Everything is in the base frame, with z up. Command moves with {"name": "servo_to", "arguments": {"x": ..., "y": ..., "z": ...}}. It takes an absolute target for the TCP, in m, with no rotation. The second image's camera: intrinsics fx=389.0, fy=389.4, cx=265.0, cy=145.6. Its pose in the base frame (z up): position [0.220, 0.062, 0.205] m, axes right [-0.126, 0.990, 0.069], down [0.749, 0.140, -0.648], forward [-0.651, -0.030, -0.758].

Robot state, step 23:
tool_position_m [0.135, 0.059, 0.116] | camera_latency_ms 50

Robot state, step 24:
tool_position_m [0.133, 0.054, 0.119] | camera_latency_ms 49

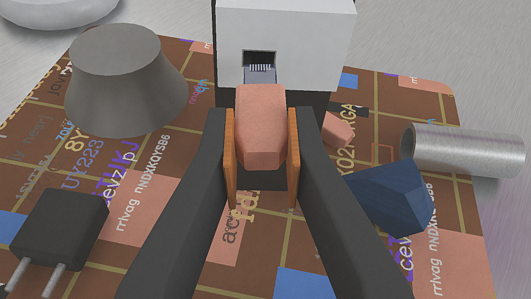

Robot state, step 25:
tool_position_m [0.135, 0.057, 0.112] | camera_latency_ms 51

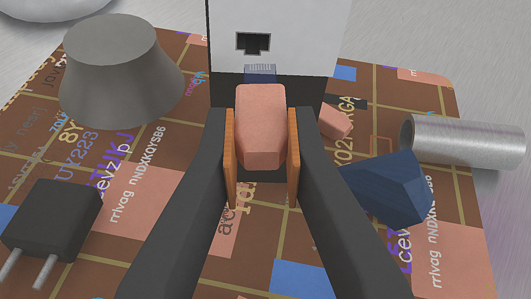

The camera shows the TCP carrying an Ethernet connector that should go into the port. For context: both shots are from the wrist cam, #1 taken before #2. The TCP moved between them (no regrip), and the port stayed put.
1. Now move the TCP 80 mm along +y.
{"name": "servo_to", "arguments": {"x": 0.135, "y": 0.137, "z": 0.112}}
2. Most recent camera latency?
51 ms
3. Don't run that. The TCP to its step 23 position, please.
{"name": "servo_to", "arguments": {"x": 0.135, "y": 0.059, "z": 0.116}}
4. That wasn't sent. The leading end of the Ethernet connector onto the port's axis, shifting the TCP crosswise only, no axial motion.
{"name": "servo_to", "arguments": {"x": 0.135, "y": 0.054, "z": 0.116}}
